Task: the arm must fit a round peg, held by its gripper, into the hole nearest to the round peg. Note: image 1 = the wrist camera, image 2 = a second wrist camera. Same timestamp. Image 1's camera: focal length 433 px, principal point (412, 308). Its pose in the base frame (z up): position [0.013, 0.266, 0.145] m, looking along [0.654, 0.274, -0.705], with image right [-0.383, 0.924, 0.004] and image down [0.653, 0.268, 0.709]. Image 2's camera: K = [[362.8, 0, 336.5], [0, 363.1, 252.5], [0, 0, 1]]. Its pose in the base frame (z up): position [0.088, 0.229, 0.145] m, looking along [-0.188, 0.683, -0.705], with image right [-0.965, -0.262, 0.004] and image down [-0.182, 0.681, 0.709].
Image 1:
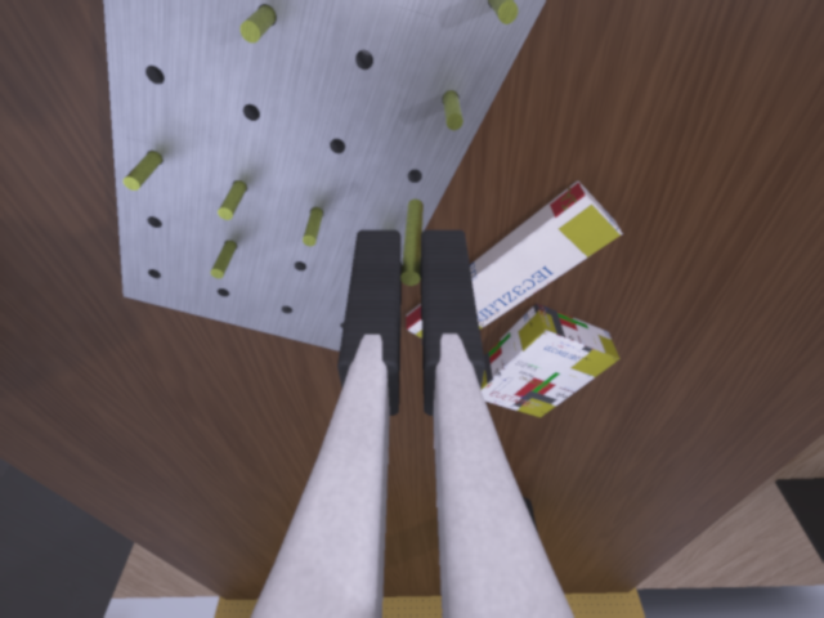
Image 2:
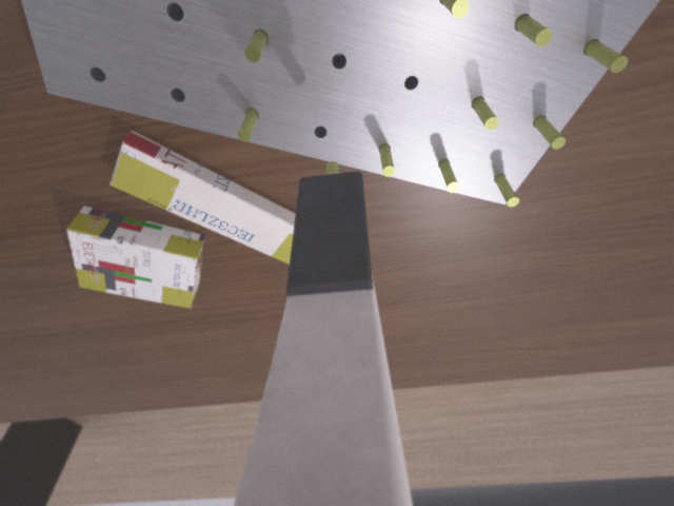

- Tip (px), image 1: (415, 205)
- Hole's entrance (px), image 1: (414, 176)
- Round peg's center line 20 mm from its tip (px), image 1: (412, 250)
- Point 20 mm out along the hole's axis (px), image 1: (415, 210)
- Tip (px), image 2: (332, 167)
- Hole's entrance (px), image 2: (320, 132)
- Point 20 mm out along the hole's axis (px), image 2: (319, 160)
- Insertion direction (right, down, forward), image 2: [0.00, -0.71, 0.71]
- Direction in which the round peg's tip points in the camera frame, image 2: [0.01, -0.67, 0.74]
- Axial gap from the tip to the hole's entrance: 25 mm
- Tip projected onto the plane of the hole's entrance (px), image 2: (333, 130)
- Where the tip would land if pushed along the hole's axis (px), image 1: (414, 162)

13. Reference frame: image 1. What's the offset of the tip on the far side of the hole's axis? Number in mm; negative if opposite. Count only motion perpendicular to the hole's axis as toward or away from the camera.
-5
